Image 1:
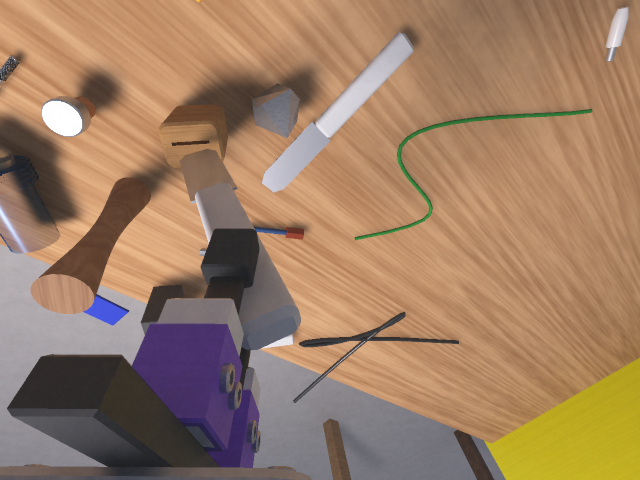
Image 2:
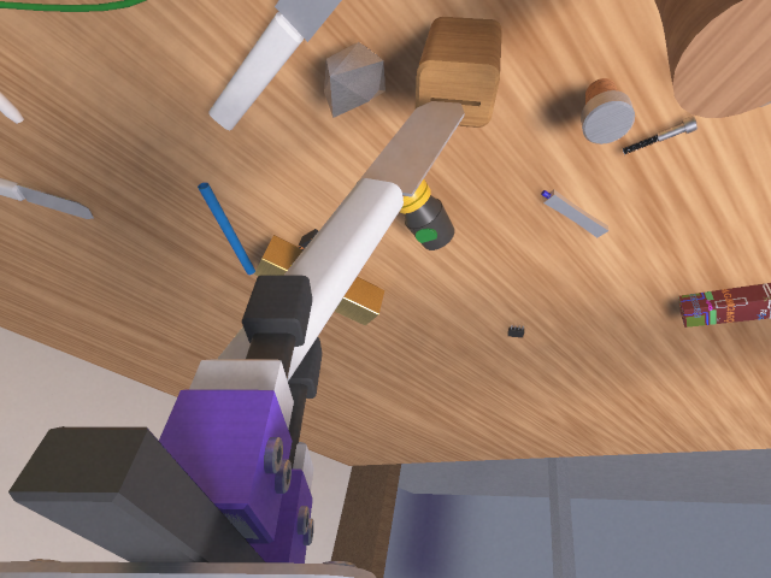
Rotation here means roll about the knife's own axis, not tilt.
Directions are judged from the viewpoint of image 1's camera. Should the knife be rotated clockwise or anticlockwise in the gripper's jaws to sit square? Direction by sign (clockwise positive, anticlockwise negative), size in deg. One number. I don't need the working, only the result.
4.5
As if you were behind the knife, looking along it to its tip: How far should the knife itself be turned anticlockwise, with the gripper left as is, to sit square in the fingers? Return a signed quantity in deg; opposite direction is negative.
-4.5
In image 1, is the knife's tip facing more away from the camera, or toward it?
Away
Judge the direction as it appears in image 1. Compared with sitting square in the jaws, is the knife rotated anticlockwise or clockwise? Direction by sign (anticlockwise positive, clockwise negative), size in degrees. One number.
4.5
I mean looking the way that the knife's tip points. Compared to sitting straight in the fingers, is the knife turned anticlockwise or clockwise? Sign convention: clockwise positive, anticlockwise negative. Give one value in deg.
-4.5
